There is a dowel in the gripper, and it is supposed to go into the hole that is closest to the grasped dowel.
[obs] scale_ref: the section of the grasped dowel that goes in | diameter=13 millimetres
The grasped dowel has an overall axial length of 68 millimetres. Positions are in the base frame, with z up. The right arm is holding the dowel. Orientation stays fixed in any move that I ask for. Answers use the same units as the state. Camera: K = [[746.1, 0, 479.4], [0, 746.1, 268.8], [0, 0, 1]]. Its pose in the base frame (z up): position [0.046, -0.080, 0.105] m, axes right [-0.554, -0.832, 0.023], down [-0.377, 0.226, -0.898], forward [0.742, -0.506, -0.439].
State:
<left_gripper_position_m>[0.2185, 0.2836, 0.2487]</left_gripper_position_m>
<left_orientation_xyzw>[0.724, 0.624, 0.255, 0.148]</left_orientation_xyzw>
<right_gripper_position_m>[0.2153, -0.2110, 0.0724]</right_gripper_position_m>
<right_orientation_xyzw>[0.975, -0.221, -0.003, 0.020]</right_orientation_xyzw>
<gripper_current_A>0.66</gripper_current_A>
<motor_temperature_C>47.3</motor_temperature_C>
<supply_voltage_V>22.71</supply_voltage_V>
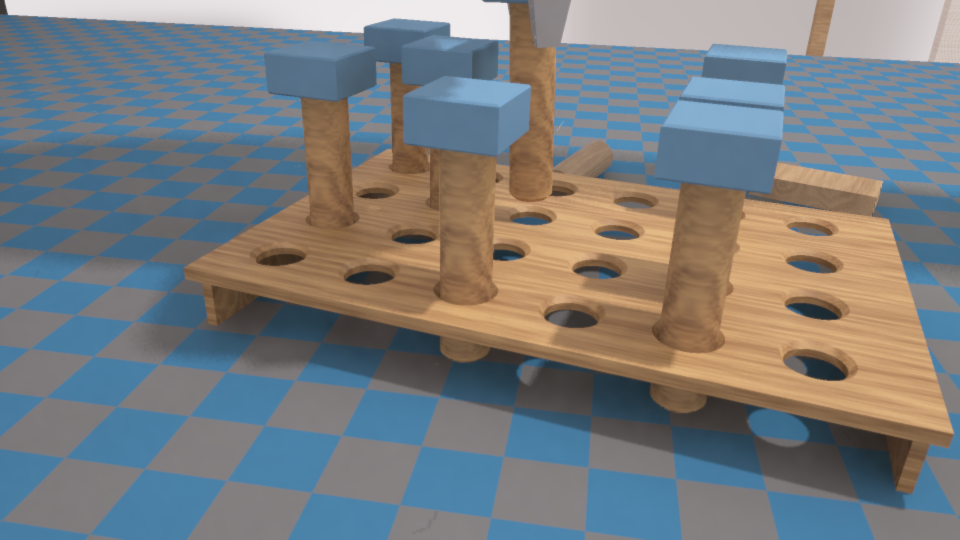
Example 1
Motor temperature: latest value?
47.3 C

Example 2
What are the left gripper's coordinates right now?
[0.2185, 0.2836, 0.2487]

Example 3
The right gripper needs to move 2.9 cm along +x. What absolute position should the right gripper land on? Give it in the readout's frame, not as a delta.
[0.2443, -0.2110, 0.0724]
